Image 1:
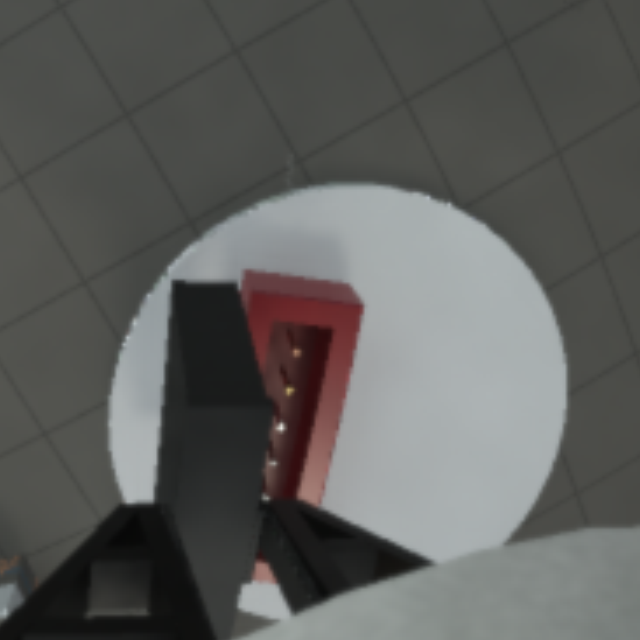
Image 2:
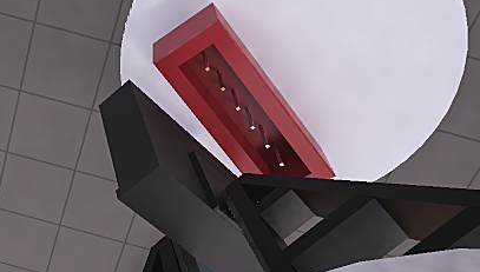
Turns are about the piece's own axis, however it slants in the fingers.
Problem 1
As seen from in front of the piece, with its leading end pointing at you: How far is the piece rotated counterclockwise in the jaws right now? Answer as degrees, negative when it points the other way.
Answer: -3
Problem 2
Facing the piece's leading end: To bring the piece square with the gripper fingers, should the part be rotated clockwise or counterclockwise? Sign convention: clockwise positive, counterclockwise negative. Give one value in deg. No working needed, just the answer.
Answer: -3
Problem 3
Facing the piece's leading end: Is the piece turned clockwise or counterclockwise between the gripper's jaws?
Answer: Clockwise
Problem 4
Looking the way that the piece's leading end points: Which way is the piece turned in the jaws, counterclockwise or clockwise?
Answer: Counterclockwise
